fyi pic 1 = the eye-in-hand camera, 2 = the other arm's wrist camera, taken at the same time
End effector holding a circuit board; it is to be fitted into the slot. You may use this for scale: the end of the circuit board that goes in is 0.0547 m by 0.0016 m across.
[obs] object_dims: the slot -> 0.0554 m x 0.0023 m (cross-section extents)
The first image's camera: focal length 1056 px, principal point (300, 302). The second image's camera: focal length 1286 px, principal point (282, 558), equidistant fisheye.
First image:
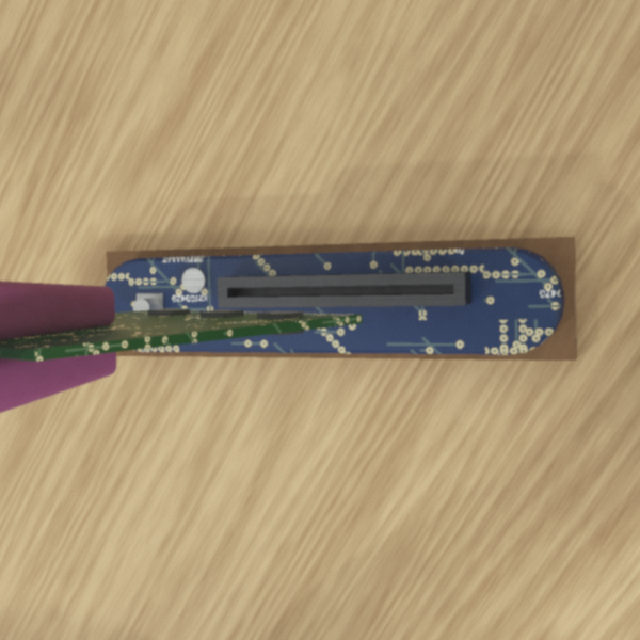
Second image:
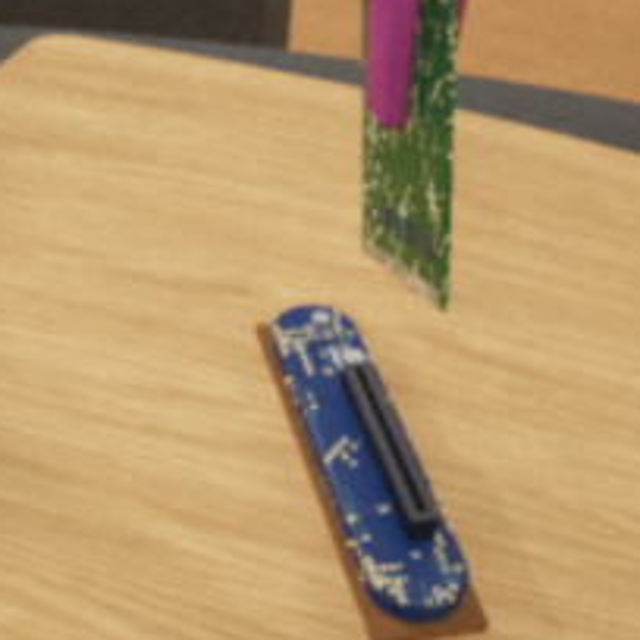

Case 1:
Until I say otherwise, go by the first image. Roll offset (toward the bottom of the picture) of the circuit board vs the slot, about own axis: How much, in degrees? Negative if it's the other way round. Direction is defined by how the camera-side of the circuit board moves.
0
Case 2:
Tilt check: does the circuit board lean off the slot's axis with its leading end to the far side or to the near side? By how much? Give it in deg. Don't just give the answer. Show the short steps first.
If it were straight, the circuit board would be seen about 24° from end-on
It's seen about 44° from end-on
Its back end leans 44 - 24 = 20° to the far side, so its leading end points to the near side
Final answer: near side, 20°
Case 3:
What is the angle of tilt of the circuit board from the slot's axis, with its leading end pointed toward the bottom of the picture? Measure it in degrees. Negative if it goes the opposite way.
+3
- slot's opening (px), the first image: (335, 291)
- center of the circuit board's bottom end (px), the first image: (249, 315)
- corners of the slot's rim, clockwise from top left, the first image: (227, 287), (453, 283), (453, 294), (227, 297)
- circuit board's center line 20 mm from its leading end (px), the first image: (170, 323)
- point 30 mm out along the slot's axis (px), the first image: (287, 298)
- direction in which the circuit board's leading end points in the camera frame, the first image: [0.66, -0.06, 0.75]
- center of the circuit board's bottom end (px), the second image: (401, 278)
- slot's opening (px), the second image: (388, 435)
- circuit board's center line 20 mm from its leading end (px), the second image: (403, 192)
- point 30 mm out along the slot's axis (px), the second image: (404, 339)
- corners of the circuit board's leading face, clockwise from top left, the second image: (362, 252), (369, 251), (447, 310), (440, 311)
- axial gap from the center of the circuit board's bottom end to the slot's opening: 46.5 mm
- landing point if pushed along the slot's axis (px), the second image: (378, 433)
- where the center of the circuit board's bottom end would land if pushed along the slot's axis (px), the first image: (331, 301)
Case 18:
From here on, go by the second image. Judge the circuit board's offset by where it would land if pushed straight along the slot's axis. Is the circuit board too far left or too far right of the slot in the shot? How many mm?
Left, 2.6 mm
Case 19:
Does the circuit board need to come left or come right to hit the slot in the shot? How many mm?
Right, 2.6 mm
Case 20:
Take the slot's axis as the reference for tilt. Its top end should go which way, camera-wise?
Toward the camera.
